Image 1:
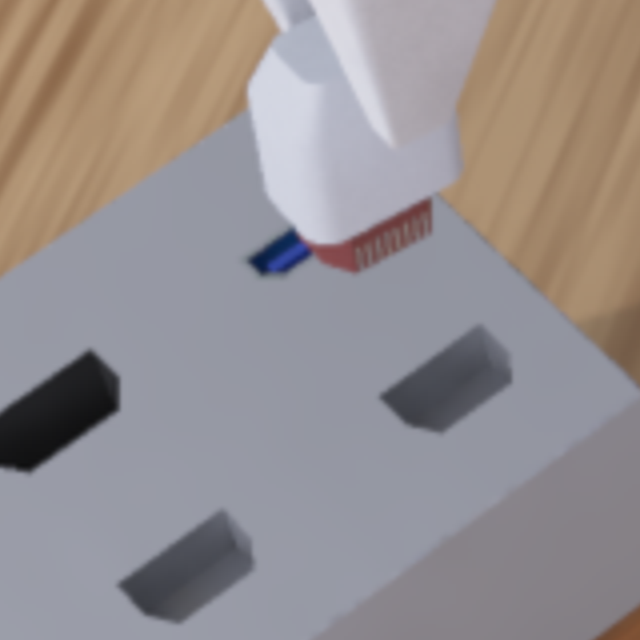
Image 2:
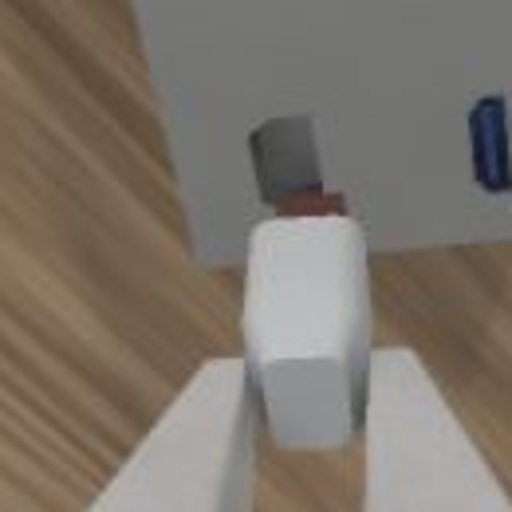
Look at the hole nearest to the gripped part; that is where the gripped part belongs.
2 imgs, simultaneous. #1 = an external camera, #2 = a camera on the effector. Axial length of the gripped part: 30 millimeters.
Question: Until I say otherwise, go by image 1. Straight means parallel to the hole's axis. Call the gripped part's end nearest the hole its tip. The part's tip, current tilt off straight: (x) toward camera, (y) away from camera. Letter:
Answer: x

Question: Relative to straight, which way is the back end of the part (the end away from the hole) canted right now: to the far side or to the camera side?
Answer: Far side

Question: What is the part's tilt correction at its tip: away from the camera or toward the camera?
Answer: The tip needs 5.0° away from the camera.

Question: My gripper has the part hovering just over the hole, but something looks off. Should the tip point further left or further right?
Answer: Further right.

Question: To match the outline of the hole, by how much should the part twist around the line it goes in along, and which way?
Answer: Anticlockwise, 3.9°.

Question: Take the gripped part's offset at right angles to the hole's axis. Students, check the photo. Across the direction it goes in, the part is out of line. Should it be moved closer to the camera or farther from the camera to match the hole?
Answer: Closer

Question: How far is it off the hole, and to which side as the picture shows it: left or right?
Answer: 4.0 mm to the left

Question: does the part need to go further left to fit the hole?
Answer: no
